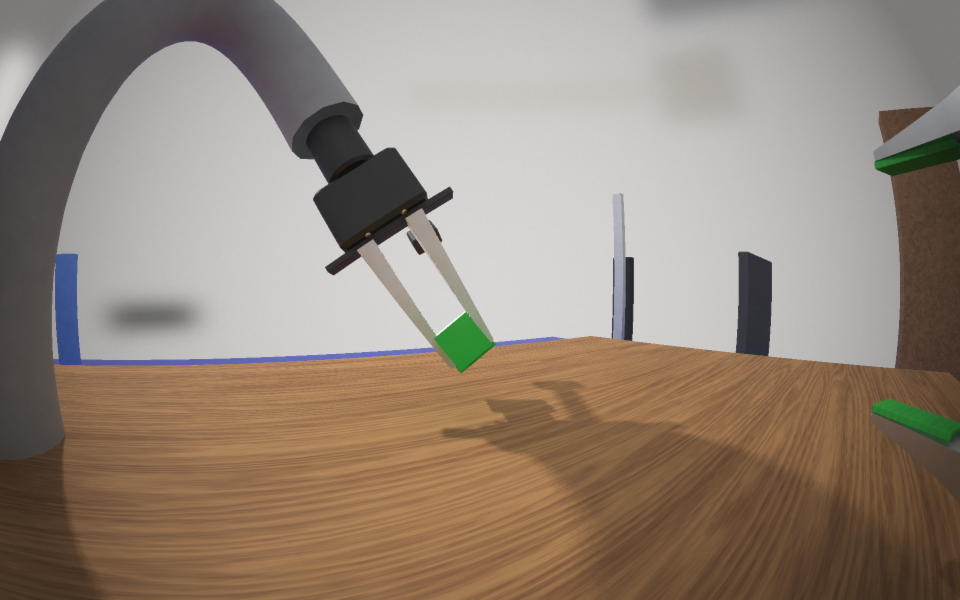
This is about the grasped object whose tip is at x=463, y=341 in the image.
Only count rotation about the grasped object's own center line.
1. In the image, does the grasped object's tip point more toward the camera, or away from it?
Toward
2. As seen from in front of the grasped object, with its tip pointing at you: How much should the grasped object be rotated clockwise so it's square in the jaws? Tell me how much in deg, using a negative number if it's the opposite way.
6
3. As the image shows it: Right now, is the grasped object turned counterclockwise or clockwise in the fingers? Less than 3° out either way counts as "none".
Counterclockwise
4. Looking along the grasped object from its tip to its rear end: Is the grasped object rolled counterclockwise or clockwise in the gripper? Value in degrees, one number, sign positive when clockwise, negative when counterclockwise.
-6
